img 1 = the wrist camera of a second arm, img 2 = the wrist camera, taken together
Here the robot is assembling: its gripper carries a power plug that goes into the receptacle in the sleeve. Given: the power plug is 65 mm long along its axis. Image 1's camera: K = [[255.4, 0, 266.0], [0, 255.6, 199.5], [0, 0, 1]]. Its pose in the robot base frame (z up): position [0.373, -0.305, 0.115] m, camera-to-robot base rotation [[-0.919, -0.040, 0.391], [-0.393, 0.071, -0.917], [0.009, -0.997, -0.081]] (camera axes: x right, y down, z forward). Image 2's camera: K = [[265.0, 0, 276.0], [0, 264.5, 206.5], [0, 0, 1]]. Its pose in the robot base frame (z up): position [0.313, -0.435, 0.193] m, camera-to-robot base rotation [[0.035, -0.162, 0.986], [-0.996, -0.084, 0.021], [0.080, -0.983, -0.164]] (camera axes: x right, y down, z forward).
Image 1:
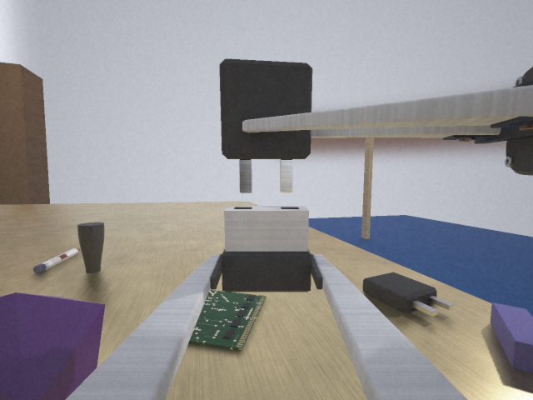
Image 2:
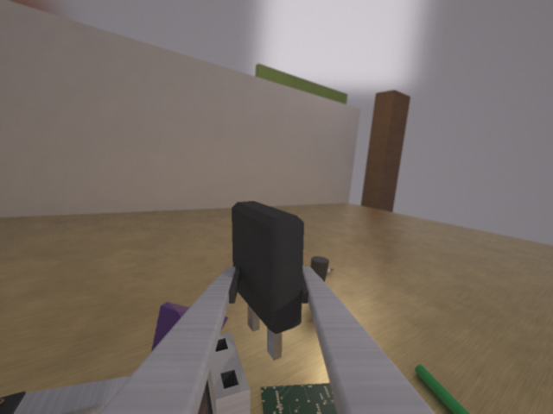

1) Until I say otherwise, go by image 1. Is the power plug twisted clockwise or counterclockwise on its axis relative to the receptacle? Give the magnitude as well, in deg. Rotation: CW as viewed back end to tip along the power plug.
8° counterclockwise
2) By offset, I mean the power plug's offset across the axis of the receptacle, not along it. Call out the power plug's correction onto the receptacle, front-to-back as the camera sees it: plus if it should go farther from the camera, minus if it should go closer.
-18.6 mm
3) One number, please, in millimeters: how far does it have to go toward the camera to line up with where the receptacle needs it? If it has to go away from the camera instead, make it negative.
+18.6 mm
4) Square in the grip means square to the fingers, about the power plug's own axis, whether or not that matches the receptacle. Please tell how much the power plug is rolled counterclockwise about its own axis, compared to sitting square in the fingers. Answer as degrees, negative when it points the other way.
+28
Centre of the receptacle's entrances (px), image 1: (266, 208)
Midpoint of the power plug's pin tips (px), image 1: (266, 192)
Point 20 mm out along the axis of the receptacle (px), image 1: (266, 165)
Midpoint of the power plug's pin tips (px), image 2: (263, 340)
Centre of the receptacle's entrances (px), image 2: (224, 360)
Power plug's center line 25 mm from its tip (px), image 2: (263, 292)
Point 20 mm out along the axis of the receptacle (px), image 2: (223, 320)
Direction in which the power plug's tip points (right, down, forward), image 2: [-0.01, 0.98, 0.18]
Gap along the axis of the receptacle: 5.2 mm
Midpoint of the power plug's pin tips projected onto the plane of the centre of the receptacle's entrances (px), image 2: (263, 350)
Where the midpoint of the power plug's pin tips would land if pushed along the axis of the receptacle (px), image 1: (266, 201)
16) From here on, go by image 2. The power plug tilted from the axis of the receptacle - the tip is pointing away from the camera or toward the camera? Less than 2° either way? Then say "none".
none
